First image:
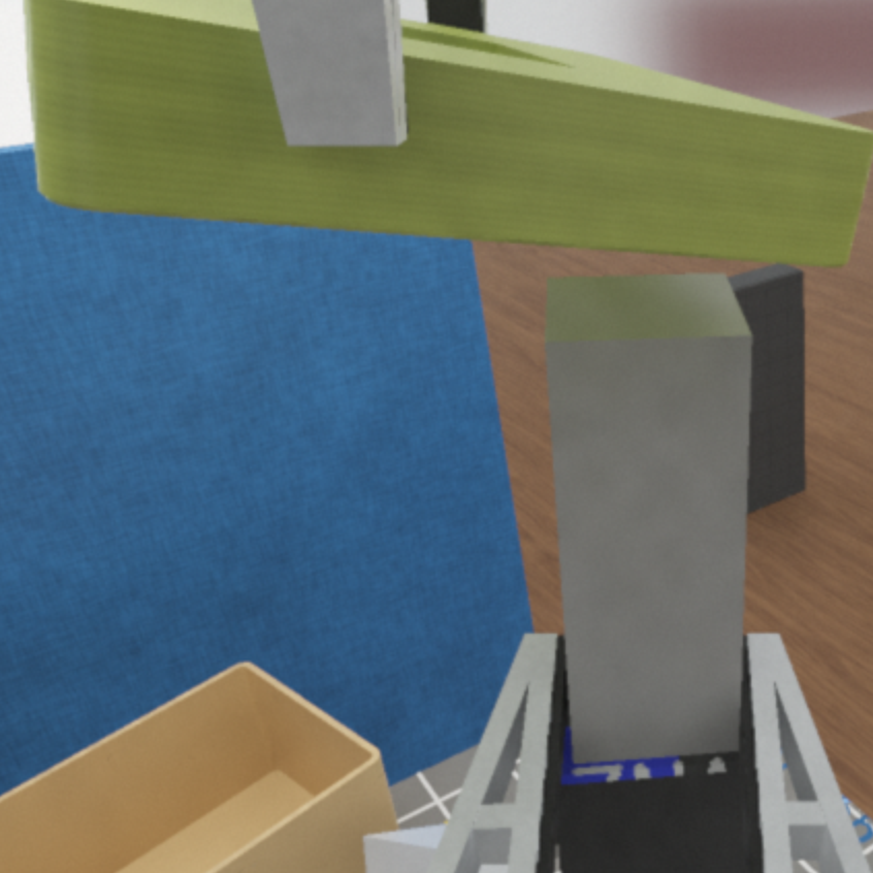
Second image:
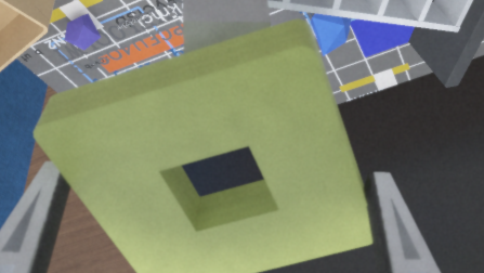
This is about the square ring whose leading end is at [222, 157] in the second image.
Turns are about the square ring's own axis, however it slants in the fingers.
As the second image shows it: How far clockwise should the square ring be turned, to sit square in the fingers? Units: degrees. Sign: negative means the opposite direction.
+23

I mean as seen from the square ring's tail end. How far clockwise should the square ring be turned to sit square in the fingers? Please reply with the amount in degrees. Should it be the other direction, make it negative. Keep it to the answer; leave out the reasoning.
+23

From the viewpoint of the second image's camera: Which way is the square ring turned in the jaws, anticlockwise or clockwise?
anticlockwise

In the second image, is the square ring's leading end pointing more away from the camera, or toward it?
away

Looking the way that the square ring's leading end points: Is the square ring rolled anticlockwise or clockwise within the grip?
anticlockwise
